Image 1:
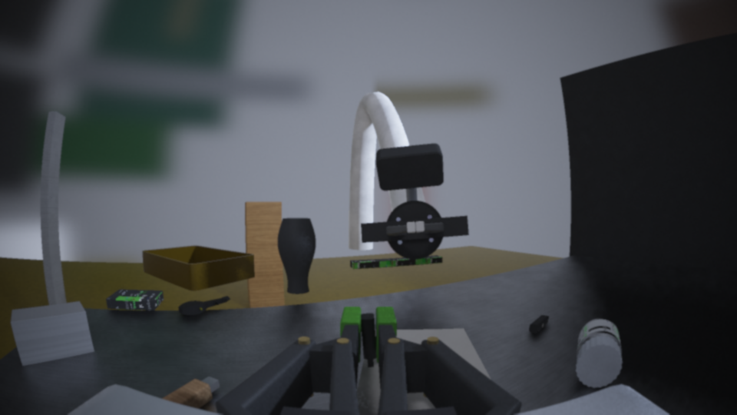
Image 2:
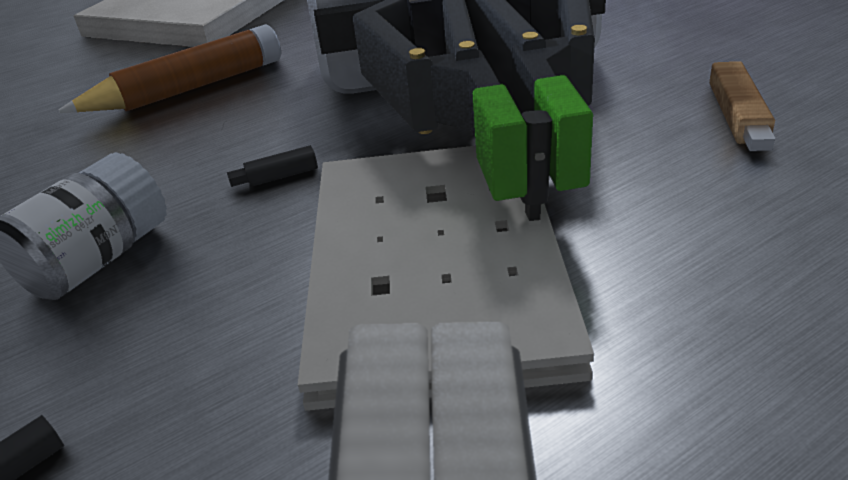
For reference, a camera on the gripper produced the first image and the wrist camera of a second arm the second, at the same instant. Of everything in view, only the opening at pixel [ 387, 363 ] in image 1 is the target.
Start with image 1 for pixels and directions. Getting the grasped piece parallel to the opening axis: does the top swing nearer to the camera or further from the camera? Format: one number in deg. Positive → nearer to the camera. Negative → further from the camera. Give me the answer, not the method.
-4
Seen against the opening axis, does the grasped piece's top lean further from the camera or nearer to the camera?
nearer
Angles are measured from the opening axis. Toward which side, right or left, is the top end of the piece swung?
left
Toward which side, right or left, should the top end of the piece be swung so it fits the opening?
right
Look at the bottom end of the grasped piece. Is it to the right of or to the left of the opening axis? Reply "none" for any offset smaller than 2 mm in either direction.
left
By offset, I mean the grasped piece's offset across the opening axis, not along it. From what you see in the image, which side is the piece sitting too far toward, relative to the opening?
The left
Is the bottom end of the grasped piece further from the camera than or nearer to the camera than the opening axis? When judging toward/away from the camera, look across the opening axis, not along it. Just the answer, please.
nearer
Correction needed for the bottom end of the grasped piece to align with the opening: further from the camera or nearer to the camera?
further
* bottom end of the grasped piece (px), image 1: (370, 364)
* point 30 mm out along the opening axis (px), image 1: (388, 314)
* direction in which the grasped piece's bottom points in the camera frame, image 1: [0.06, 1.00, 0.06]
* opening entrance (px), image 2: (501, 226)
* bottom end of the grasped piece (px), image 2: (532, 216)
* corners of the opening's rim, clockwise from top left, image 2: (494, 221), (506, 220), (509, 230), (496, 232)
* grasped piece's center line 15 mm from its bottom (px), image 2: (534, 168)
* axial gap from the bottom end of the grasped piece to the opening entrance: 0.4 mm
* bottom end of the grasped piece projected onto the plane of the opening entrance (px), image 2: (532, 217)
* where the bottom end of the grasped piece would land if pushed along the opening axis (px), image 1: (370, 365)
